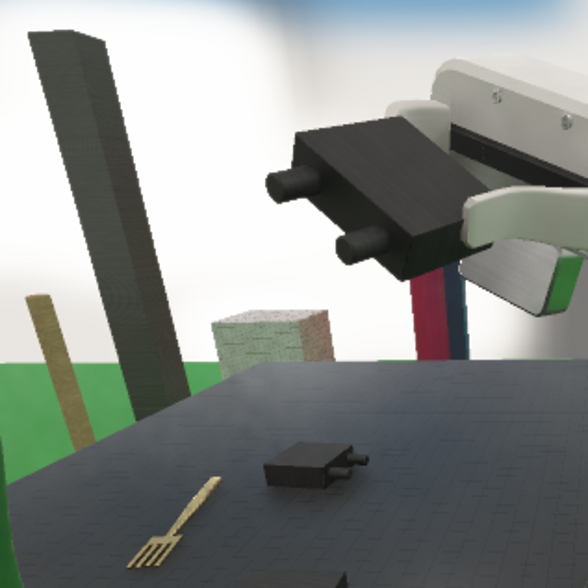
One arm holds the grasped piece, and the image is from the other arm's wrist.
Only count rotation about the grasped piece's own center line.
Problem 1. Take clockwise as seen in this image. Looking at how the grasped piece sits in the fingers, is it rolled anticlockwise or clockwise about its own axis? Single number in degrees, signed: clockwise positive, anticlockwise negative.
+17
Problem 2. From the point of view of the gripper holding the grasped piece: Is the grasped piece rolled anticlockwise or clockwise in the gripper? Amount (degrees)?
anticlockwise, 17°
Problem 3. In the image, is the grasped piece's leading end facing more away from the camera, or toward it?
toward
